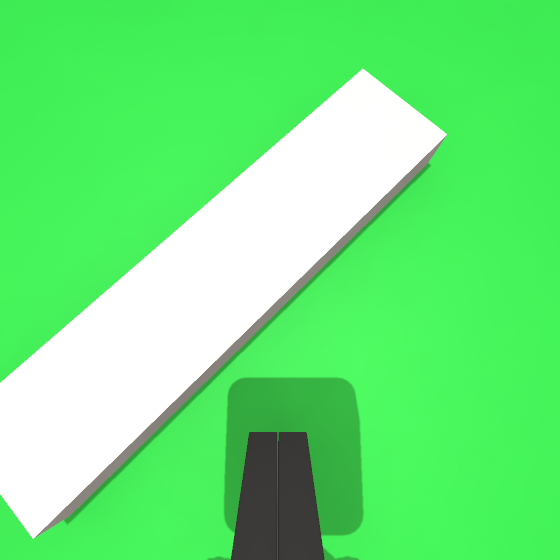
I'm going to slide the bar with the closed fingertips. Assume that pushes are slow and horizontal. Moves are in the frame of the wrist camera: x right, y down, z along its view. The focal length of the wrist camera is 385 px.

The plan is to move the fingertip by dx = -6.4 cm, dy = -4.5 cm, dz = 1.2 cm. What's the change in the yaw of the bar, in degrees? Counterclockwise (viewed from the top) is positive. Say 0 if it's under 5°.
-29
